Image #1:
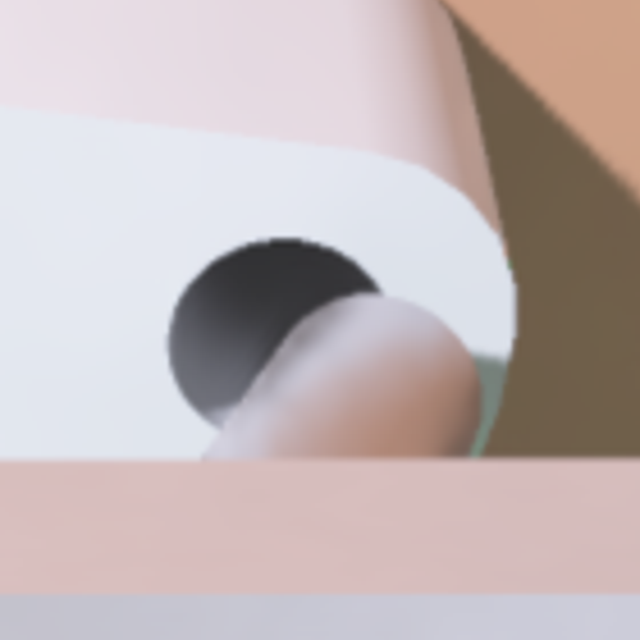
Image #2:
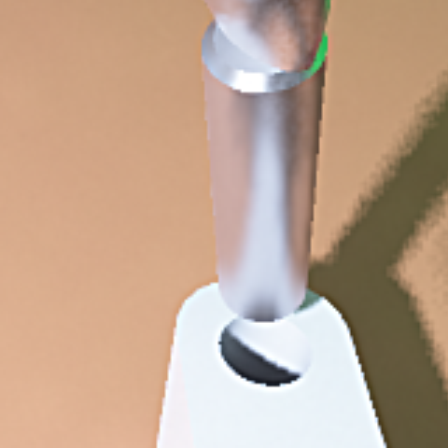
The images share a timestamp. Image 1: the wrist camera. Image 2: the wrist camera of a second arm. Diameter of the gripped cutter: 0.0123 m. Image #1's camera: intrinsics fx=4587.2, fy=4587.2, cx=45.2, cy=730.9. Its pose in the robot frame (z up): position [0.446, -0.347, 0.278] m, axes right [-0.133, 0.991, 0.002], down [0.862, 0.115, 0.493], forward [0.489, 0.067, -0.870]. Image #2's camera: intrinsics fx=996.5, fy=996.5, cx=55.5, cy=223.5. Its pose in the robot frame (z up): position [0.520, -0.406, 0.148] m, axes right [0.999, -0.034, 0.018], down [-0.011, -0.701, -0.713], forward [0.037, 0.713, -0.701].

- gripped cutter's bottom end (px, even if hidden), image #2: [262, 287]
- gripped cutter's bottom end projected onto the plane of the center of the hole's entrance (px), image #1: [368, 341]
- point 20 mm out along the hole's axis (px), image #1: [298, 497]
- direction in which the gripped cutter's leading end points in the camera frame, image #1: [0.19, -0.28, 0.94]

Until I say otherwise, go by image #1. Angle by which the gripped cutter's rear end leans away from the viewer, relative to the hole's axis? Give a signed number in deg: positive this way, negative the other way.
-15
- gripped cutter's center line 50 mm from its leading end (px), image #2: [263, 49]
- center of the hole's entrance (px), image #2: [265, 348]
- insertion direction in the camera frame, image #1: [0.00, -0.49, 0.87]

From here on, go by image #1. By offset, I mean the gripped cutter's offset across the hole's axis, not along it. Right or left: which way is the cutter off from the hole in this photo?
It's off to the right.

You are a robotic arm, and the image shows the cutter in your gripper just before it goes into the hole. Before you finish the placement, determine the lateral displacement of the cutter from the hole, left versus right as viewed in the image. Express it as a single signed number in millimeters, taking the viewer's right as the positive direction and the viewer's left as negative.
+5.0 mm
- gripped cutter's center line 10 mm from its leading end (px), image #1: [354, 435]
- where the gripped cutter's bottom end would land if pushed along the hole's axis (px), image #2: [254, 321]
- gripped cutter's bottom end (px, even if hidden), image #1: [376, 397]
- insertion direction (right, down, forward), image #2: [-0.02, 0.71, 0.70]
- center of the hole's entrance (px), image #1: [281, 342]
